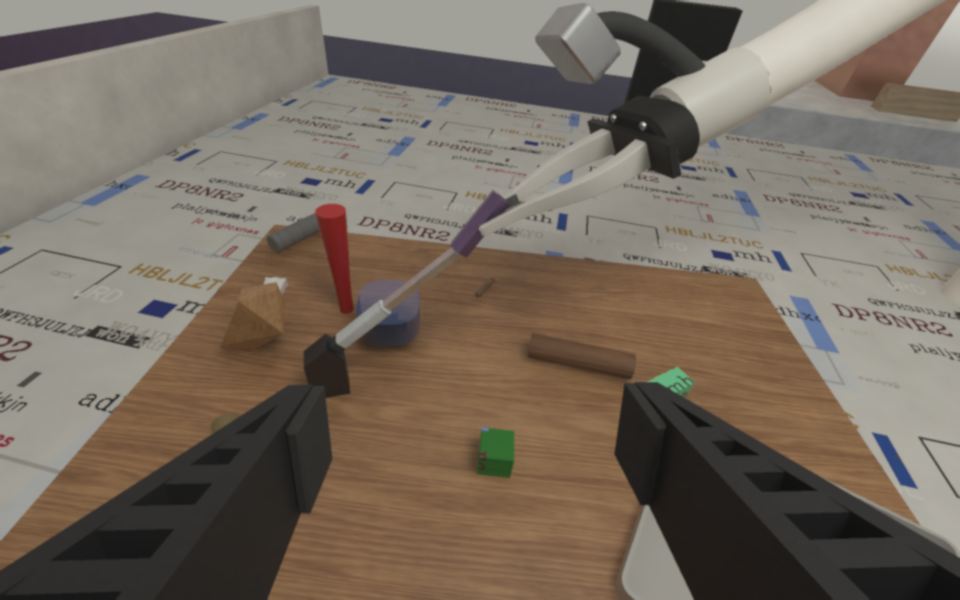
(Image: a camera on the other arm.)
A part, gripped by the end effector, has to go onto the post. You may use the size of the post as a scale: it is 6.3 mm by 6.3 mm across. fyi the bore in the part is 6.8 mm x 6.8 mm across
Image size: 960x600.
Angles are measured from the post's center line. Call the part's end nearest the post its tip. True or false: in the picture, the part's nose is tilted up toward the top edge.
False
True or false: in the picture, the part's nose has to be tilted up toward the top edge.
True
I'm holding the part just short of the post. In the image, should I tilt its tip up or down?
Up
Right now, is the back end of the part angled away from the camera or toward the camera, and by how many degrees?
Toward the camera, 4 degrees
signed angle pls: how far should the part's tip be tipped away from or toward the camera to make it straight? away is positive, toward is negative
-4°
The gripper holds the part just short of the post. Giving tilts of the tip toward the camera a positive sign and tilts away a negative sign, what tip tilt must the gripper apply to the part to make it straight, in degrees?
+4°
